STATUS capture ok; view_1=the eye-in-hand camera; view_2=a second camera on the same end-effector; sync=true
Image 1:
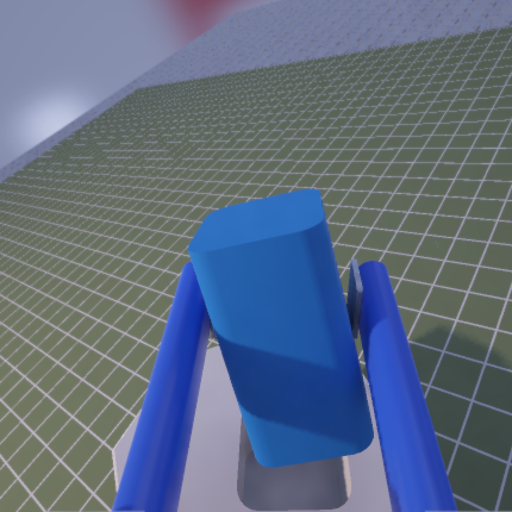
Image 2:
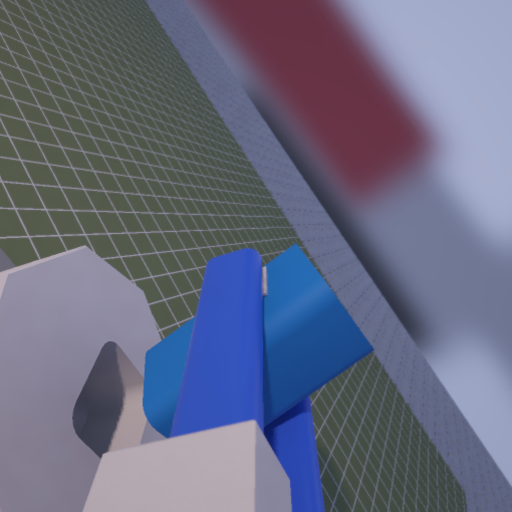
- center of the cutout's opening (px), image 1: [293, 449]
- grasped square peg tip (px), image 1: [312, 413]
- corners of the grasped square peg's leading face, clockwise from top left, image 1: [262, 384], [361, 366], [377, 450], [252, 471]
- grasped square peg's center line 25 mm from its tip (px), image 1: [296, 354]
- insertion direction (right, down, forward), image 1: [0.00, 0.84, 0.53]
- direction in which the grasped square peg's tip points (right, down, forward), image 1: [0.24, 0.93, 0.26]
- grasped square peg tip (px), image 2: [178, 404]
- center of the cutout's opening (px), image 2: [118, 405]
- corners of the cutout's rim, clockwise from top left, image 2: [109, 333], [154, 392], [127, 485], [65, 424]
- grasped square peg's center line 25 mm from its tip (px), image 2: [228, 368]
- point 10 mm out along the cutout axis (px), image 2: [139, 400]
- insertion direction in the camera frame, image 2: [-0.94, 0.27, 0.19]
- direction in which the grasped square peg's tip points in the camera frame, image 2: [-0.81, 0.59, 0.06]
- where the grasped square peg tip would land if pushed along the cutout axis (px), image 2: [126, 415]
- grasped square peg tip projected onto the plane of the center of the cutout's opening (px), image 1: [310, 449]
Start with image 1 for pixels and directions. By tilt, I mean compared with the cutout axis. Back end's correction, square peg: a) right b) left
a
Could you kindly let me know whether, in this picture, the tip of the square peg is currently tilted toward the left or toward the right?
The tip is tilted toward the right.
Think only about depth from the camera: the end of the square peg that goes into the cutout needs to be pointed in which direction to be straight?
Away from the camera
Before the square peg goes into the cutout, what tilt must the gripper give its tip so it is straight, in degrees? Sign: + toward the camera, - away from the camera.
-16°
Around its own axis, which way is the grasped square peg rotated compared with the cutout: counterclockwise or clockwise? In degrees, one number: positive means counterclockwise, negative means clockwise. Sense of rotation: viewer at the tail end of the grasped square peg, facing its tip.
-1
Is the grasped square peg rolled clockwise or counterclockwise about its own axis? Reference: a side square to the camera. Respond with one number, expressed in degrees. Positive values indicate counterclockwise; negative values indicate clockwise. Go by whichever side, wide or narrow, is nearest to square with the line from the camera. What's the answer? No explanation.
-10
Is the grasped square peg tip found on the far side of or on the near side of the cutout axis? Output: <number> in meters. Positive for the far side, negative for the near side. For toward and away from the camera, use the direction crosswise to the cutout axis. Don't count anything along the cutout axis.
+0.0006
